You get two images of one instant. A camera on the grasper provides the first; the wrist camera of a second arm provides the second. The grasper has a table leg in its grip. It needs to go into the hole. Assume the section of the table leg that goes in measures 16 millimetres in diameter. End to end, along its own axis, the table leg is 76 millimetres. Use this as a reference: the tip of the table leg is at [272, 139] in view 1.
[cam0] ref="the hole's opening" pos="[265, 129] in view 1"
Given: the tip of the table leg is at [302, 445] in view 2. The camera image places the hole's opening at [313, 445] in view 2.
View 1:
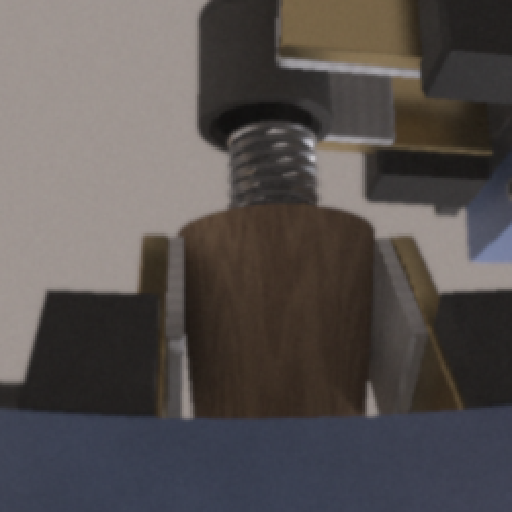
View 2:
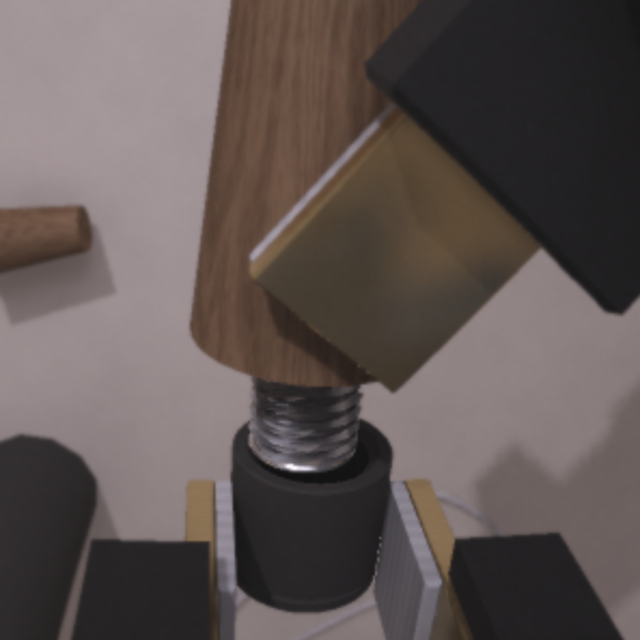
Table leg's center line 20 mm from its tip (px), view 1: [275, 247]
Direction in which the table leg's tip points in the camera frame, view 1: [0.02, -0.85, 0.52]
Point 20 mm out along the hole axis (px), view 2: [323, 321]
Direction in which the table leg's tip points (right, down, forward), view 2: [-0.02, 0.93, 0.38]
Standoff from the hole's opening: 0.9 mm
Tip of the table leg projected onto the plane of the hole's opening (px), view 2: [302, 450]
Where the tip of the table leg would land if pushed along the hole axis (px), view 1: [272, 134]
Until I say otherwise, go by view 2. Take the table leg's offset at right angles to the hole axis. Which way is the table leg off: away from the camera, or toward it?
toward
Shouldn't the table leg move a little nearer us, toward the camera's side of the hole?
No
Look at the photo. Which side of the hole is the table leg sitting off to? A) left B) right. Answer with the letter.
A
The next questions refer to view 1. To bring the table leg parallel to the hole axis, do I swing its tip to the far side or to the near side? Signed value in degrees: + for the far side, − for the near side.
0
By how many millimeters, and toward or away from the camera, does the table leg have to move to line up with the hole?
1.9 mm toward the camera.
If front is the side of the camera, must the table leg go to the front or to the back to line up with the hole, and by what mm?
To the front, 1.9 mm.
